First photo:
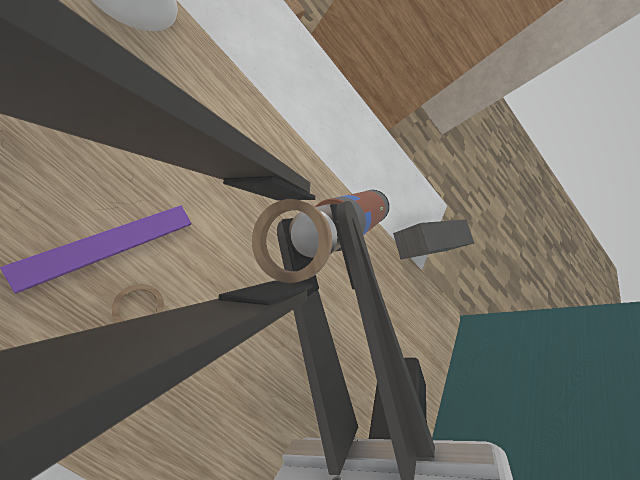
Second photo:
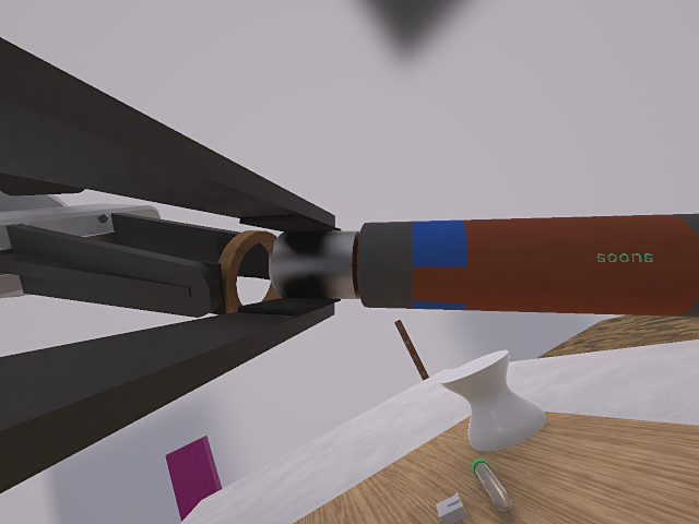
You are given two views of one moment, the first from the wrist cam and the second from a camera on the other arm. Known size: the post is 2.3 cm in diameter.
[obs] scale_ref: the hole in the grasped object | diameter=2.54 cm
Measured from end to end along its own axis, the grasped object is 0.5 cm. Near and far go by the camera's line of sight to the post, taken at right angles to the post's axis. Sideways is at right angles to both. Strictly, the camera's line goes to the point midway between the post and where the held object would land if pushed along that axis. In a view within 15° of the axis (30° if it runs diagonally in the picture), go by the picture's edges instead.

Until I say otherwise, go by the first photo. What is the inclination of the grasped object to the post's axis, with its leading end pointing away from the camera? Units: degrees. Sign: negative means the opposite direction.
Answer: 7
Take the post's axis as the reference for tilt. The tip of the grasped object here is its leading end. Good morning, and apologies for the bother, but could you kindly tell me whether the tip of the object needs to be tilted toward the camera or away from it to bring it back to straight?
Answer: Toward
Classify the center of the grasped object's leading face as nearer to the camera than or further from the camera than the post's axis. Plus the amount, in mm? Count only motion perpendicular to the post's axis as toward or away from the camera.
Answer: 4.4 mm further
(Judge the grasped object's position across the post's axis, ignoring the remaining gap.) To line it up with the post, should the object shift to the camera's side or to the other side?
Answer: the camera's side
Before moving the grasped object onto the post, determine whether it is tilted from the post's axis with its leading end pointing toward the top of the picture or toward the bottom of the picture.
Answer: down
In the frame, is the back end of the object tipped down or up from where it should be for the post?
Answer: up
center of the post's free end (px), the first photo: [310, 236]
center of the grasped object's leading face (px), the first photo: [293, 240]
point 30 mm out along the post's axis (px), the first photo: [276, 252]
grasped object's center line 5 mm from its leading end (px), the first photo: [288, 240]
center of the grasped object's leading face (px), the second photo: [262, 277]
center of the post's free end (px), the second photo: [280, 264]
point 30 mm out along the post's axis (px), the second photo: [205, 264]
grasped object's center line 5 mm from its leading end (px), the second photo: [251, 275]
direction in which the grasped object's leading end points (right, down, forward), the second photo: [0.91, 0.09, -0.40]
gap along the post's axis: 7.4 mm
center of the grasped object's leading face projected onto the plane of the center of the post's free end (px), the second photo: [281, 277]
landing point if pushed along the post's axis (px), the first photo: [301, 237]
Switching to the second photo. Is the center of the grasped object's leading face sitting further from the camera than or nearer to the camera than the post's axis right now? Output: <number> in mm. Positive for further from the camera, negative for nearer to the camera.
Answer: 0.6
